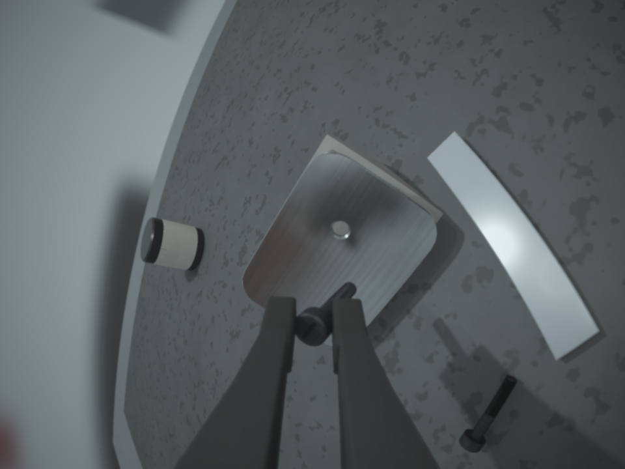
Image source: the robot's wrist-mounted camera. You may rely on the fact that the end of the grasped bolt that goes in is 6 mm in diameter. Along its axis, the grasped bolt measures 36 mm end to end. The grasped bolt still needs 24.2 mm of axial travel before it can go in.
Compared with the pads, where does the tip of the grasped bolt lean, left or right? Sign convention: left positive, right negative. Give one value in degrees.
-25
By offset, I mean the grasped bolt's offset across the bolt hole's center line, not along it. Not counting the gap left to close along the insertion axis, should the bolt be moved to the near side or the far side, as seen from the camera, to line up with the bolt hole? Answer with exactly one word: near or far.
near
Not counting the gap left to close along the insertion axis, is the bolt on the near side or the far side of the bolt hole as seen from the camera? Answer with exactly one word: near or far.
far
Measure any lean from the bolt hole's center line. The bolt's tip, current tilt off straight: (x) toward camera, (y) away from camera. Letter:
y
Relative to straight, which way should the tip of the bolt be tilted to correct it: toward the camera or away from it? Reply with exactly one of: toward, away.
toward
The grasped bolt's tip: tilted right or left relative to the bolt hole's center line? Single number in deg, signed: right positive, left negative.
+17
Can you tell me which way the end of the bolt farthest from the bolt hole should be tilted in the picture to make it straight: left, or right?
Right
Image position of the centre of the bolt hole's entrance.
(340, 229)
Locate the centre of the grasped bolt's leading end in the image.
(349, 288)
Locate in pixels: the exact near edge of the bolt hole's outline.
(341, 221)
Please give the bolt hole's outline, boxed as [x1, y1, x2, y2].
[332, 221, 348, 237]
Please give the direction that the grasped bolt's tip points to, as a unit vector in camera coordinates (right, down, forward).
[0.43, -0.21, 0.88]
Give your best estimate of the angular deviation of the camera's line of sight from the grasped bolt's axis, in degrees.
29
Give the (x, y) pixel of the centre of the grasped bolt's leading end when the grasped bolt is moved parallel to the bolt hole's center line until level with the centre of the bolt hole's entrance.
(352, 263)
